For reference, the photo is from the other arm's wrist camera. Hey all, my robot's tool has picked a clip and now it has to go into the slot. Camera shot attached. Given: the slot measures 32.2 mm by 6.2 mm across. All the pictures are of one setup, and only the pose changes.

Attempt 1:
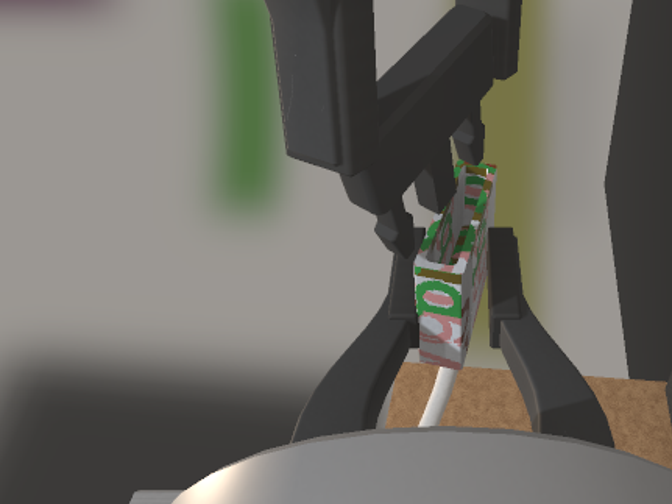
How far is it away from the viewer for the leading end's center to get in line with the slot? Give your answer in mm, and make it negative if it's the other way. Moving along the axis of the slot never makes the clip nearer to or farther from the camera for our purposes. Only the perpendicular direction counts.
+4.3

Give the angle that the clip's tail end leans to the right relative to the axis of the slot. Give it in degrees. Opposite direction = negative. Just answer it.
-4

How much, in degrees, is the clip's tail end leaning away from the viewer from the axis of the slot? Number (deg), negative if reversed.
-16

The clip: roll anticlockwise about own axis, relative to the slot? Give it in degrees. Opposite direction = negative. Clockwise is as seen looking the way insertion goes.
-20

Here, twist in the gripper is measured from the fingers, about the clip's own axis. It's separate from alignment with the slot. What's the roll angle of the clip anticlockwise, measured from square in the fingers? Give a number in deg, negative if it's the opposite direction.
-2

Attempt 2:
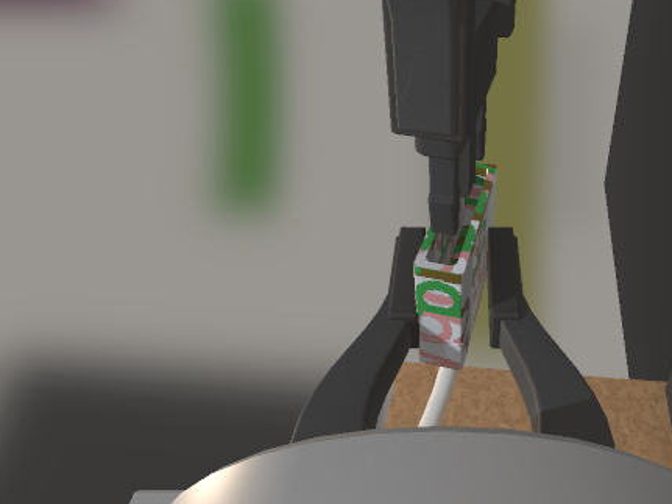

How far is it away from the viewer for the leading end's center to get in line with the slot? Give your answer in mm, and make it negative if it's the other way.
0.0

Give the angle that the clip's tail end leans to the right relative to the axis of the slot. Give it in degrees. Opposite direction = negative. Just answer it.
0

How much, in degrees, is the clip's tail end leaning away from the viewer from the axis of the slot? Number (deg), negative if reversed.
0

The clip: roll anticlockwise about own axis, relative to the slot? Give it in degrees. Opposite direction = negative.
0

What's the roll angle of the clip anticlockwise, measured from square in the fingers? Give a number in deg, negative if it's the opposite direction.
0

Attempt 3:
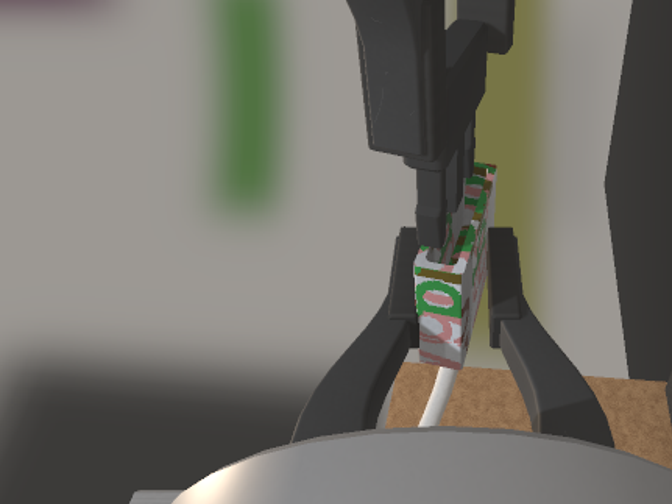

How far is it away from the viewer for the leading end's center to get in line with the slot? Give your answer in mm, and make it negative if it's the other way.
-0.4

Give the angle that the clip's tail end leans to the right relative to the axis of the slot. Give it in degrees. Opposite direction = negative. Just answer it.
+1

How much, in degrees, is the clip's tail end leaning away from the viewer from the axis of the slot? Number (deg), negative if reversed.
+3

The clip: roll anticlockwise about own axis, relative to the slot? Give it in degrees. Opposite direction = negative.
0

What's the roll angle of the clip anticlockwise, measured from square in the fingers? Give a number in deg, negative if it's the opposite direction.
+5

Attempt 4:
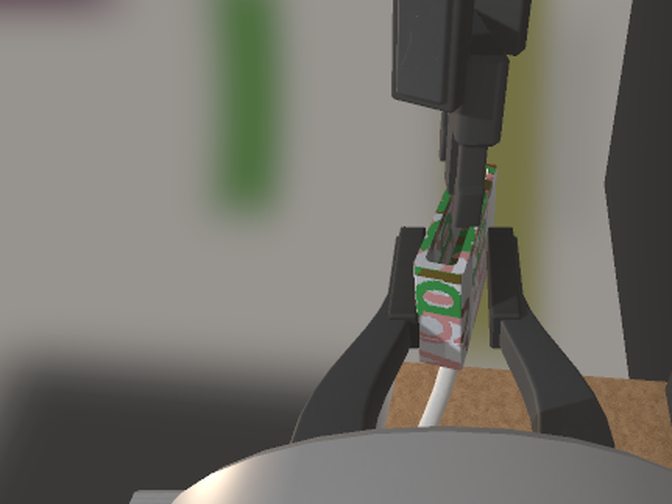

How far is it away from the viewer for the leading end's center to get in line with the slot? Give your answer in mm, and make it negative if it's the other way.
-2.8

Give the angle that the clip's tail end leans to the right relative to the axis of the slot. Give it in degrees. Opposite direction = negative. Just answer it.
+4

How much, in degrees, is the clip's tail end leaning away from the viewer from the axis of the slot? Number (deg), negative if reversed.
+5

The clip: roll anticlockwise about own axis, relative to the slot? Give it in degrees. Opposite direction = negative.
+22

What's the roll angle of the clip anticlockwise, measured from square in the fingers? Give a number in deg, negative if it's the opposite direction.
+32

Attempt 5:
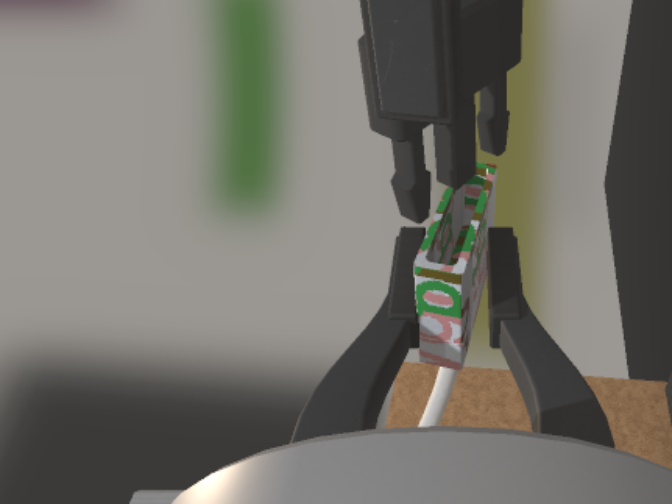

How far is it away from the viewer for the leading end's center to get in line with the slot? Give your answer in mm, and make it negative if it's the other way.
+4.4

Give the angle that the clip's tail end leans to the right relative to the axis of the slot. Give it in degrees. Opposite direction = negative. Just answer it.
-2

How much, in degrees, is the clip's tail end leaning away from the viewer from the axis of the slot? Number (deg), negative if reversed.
-1

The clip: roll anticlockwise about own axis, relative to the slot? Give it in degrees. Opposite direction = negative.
-24

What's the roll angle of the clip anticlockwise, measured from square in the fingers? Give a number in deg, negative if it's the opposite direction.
-24

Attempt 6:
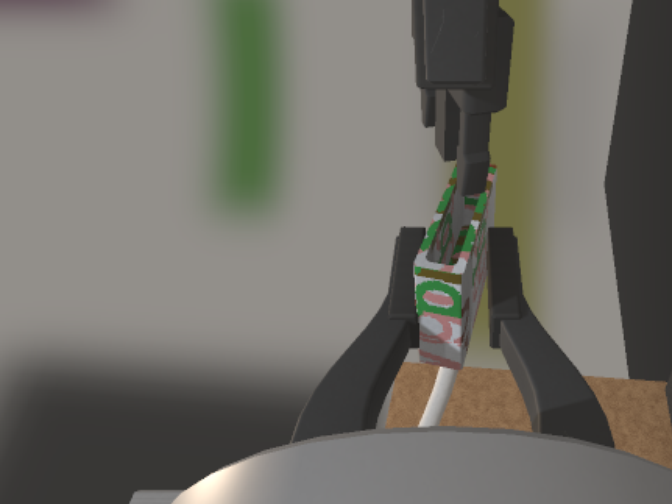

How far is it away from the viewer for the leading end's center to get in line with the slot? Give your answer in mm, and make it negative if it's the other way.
-3.4

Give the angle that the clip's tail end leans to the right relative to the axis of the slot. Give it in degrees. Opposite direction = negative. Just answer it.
+2

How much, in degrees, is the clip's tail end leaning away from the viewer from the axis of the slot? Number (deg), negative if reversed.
-1

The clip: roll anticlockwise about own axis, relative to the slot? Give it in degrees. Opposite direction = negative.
+32

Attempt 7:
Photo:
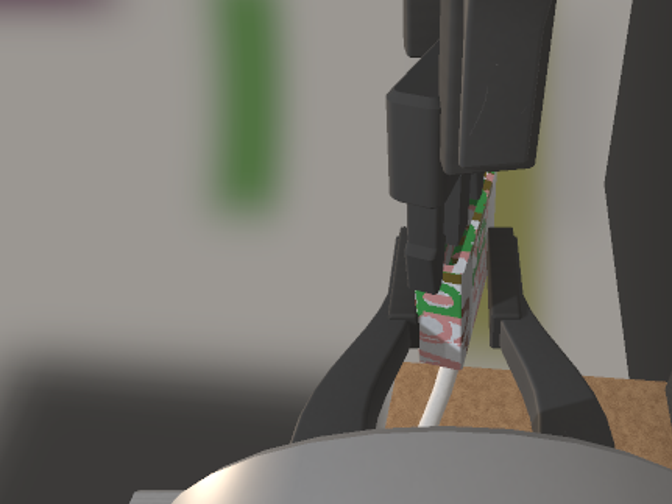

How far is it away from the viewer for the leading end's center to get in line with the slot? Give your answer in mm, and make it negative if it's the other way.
+17.4

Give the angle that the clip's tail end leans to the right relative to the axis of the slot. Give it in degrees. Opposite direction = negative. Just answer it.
+2

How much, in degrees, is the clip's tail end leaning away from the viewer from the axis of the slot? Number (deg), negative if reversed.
+1

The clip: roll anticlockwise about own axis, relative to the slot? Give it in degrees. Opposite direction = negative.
-3

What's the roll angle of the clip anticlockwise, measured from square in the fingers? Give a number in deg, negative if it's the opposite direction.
-29

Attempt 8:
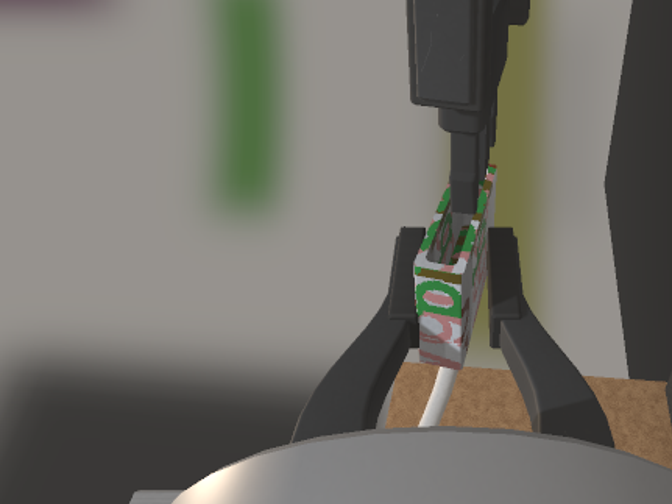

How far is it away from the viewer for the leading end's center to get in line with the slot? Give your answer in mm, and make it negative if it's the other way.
-3.4

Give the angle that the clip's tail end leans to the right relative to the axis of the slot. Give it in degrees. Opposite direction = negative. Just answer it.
0

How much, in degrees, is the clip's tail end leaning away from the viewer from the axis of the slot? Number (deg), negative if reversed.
+2

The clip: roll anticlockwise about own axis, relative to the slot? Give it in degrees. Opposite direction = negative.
+2

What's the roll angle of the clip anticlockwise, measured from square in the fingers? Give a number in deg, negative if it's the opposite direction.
+4
